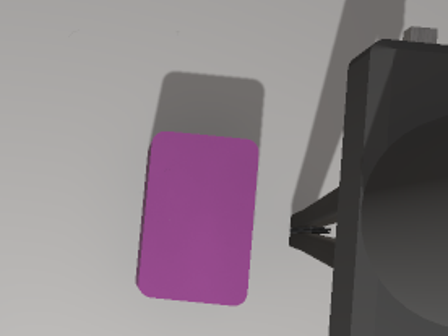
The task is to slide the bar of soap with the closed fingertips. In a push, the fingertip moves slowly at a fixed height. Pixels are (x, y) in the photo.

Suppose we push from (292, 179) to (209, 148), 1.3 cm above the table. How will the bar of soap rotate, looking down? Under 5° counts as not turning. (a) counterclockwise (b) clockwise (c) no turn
a
